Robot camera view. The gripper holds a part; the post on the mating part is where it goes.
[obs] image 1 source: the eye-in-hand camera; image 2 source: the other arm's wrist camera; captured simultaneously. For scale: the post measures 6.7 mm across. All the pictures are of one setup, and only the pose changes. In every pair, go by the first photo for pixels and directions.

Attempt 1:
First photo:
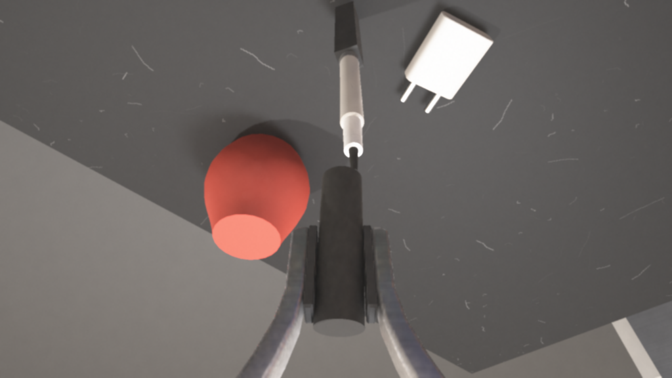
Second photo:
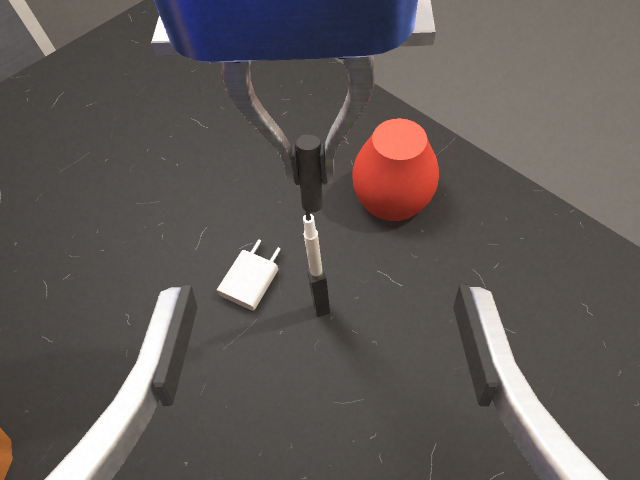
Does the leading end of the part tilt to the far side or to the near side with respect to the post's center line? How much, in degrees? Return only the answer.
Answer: Near side, 10°
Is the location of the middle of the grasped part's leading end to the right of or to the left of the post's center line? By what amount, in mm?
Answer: Left, 3.6 mm
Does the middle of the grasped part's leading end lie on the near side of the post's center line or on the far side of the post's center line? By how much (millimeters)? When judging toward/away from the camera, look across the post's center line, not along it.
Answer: Near side, 5.3 mm
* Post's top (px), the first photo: (354, 171)
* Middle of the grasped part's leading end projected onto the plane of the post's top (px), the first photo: (341, 157)
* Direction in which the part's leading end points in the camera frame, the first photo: [0.03, -0.78, 0.62]
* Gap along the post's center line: 9.4 mm

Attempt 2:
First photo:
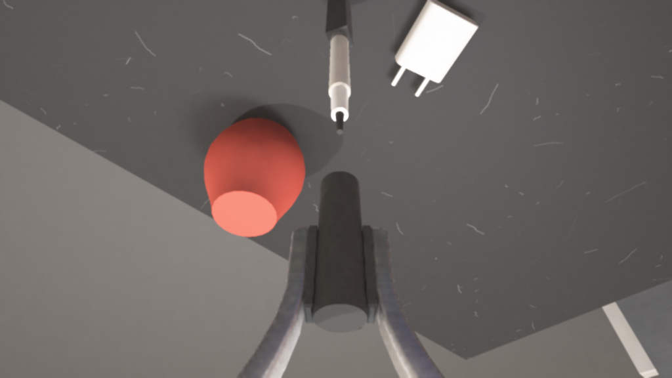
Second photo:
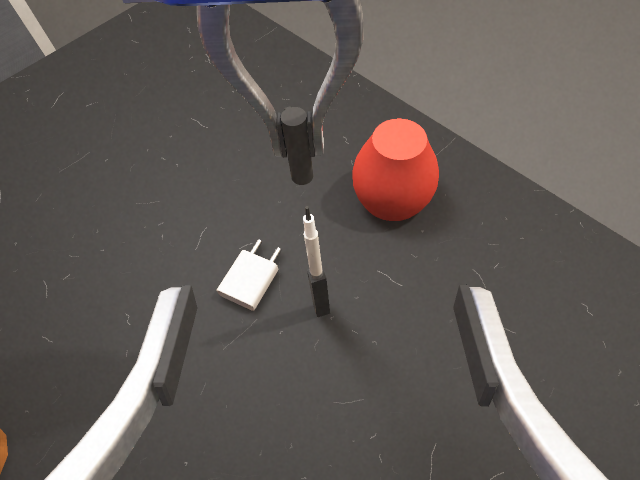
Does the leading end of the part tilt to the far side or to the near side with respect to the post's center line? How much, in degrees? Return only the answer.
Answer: 0°
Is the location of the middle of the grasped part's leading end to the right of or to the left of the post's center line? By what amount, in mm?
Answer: 0.0 mm
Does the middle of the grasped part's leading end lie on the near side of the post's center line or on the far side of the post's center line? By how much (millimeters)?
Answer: 0.0 mm
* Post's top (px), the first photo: (339, 131)
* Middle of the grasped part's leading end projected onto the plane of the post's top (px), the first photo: (339, 131)
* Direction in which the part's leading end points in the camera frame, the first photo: [0.01, -0.66, 0.75]
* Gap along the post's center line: 27.4 mm

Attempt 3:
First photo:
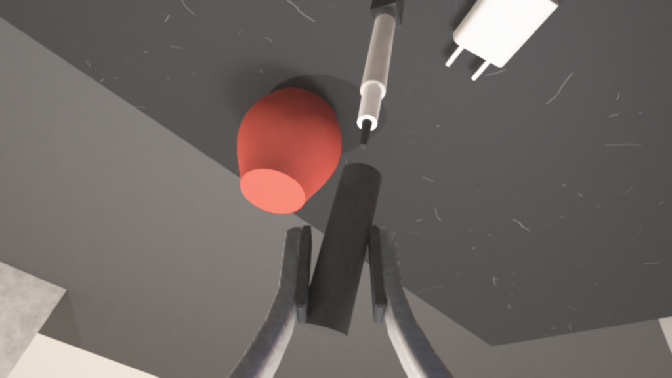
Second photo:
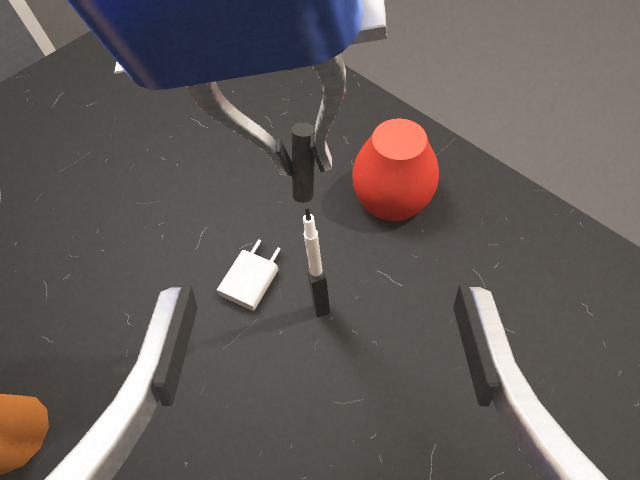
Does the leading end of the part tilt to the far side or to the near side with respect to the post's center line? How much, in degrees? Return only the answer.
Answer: Near side, 13°
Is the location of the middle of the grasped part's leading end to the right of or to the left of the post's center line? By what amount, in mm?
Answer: Right, 1.1 mm
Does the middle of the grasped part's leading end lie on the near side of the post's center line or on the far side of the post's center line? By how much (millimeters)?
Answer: Near side, 0.3 mm
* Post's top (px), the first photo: (362, 146)
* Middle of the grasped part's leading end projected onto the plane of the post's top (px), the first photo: (366, 146)
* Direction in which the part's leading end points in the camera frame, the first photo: [0.24, -0.85, 0.46]
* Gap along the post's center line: 11.1 mm

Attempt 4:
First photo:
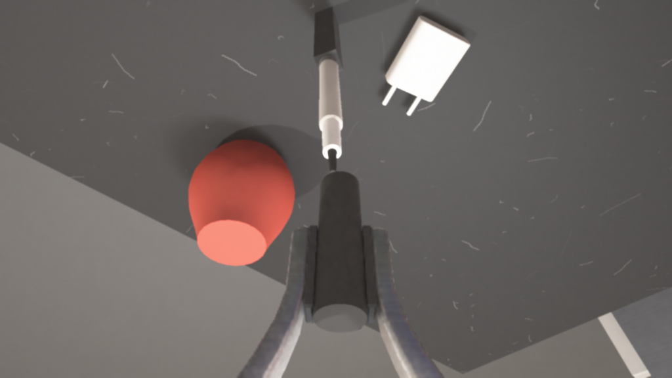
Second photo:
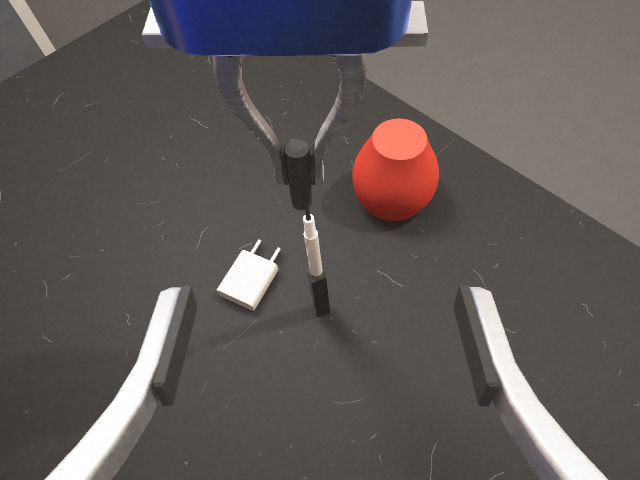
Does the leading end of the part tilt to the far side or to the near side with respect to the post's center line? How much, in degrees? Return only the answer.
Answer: Near side, 1°
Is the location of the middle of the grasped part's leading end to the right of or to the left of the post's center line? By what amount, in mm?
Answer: Right, 1.8 mm
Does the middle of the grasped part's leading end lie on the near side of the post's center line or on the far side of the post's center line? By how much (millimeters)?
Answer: Near side, 3.3 mm
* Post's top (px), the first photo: (333, 172)
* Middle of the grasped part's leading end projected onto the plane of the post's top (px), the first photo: (338, 163)
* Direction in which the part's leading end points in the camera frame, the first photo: [0.01, -0.66, 0.75]
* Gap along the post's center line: 10.2 mm

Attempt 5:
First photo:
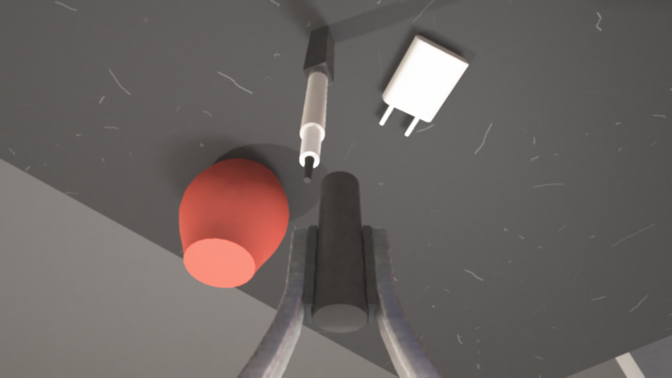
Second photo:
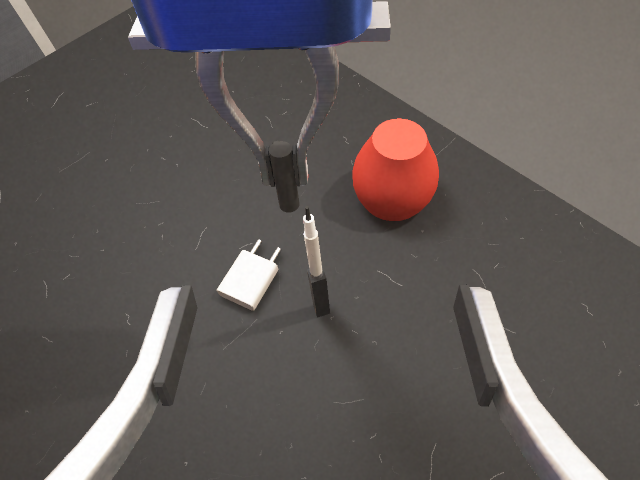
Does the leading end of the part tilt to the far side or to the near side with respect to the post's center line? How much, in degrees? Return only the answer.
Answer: Near side, 5°
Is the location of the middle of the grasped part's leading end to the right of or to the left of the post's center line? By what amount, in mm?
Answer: Right, 9.3 mm
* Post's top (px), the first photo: (307, 180)
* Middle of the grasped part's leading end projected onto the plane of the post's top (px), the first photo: (339, 181)
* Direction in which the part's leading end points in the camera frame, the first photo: [0.01, -0.66, 0.75]
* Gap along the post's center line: 2.2 mm

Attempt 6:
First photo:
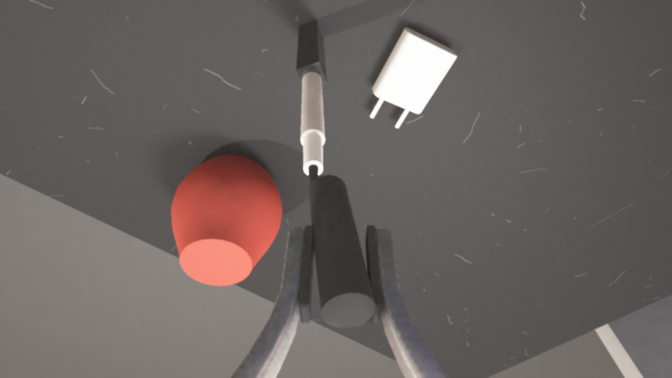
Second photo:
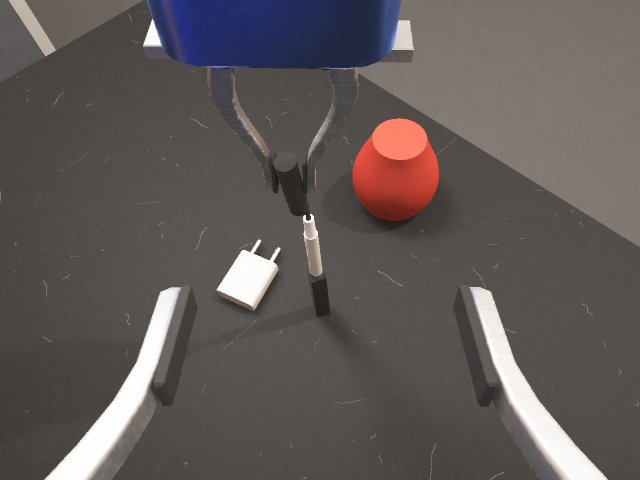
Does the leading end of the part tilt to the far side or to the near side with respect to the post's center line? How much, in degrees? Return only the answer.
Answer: Far side, 3°
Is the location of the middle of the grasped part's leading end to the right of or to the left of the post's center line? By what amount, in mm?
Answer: Right, 3.9 mm
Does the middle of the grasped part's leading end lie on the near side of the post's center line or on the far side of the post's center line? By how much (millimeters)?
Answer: Near side, 1.1 mm
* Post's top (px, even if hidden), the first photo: (313, 190)
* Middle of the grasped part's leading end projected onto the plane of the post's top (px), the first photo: (327, 187)
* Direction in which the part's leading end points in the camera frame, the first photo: [-0.12, -0.58, 0.80]
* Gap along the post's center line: 1.5 mm
